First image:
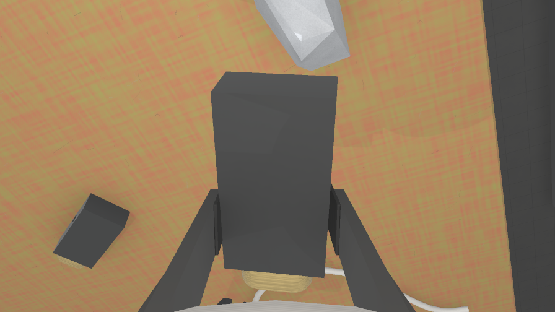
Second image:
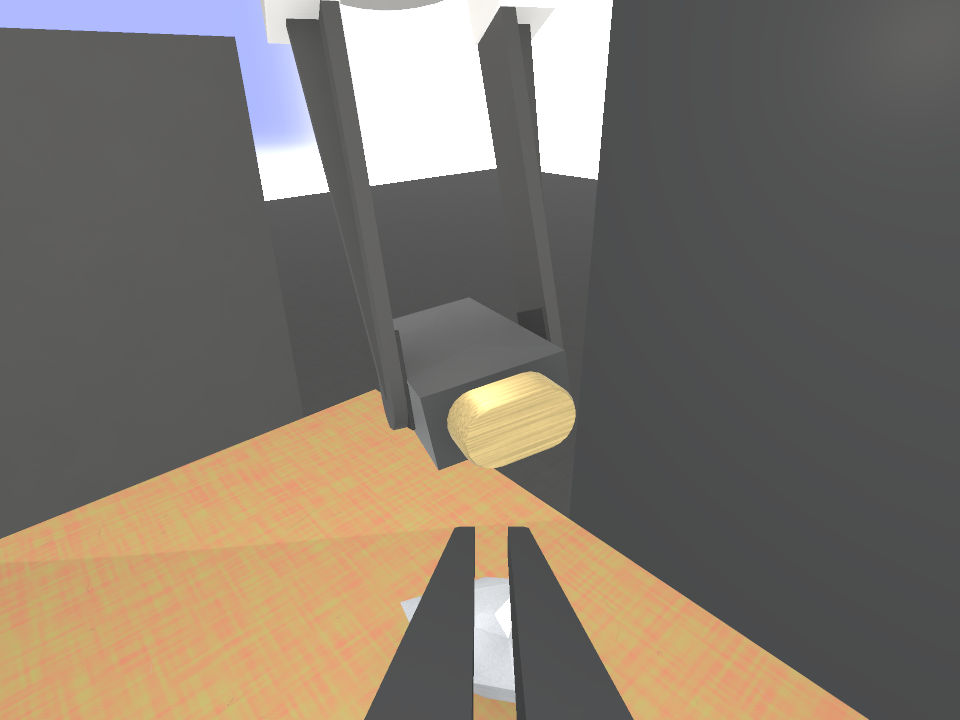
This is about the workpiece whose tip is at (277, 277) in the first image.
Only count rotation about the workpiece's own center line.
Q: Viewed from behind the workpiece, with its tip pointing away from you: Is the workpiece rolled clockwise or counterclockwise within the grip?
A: Clockwise
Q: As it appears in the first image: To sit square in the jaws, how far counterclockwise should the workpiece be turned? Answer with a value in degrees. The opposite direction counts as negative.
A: 8
